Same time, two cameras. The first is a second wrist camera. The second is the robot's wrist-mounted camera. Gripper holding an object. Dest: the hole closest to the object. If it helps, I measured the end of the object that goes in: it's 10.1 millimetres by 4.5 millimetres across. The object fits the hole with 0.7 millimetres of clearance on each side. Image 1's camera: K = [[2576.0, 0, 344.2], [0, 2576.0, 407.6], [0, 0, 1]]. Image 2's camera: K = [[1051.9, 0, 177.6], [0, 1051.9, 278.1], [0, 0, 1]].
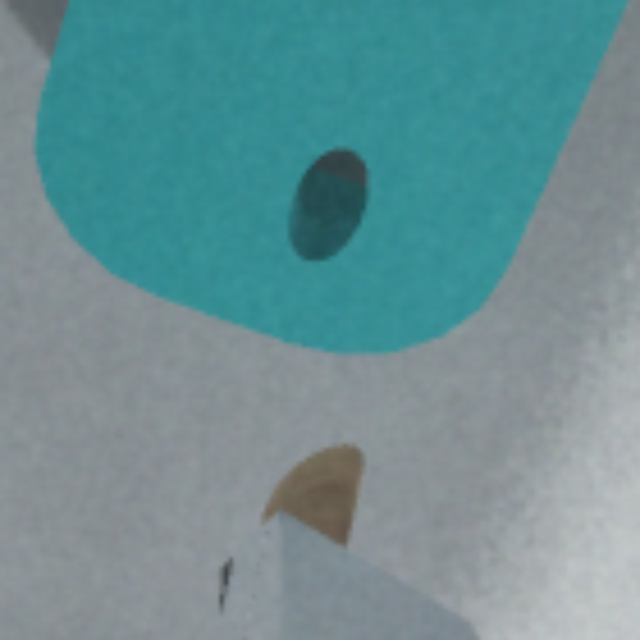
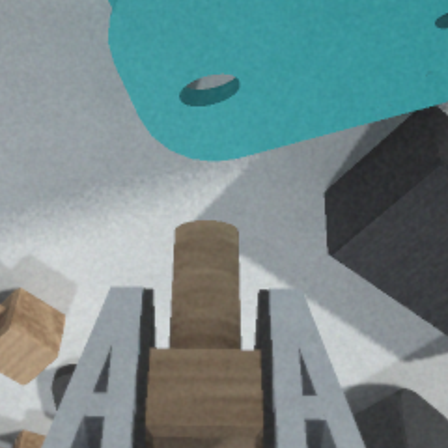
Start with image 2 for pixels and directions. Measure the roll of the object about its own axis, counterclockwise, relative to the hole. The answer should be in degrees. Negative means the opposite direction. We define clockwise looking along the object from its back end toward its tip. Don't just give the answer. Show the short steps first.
Across its tip, its midline runs from (175, 231) to (237, 231)
Matched to the hole, that would run from (177, 239) to (236, 223)
So it's rolled about 20° clockwise
So: -20
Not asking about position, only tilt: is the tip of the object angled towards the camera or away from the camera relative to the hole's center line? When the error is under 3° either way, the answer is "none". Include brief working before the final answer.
If it were straight, the object would be seen about 39° from end-on
It's seen about 38° from end-on
Its back end leans 39 - 38 = 1° towards the camera, so its tip points away from the camera
So: none
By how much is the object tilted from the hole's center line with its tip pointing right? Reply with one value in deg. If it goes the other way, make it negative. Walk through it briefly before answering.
Tip at (206, 231)
30 mm back along its center line: (204, 365)
If it were straight, that would be at (195, 368)
The difference has a component of 8.9 px right
At about 7.31 px/mm, that's 8.9 / 7.31 = 1.2 mm
Its back end leans asin(1.2 / 30) = 2° that way, so its tip points left
So: -2
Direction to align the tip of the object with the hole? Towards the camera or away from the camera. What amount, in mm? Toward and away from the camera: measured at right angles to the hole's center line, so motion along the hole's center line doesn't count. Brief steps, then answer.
Image 2: tip at (206, 231), hole at (209, 90)
Image 1: tip at (313, 490), hole at (328, 206)
Let g be the gap along the axis, d the offset away from image 2's camera, and s the offset to the right in image 2
s ≈ 1.5 mm
In image 2 it looks 21.9 mm out along the axis: 0.52 g + 0.86 d - 0.01 s = 21.9
In image 1 it looks 4.3 mm across the axis (right is positive): 0.87 d + 0.48 s = 4.3
Solving: g = 35.3 mm, d = 4.1 mm
So: 4.1 mm towards
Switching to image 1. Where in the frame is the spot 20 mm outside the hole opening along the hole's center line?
(290, 343)
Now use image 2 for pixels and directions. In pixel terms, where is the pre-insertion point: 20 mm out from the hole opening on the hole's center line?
(203, 153)
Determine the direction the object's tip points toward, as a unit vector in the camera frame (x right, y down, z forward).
[0.03, -0.65, 0.76]
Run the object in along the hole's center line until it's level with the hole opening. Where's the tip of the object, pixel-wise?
(216, 110)
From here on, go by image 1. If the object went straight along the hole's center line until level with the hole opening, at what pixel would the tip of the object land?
(376, 226)
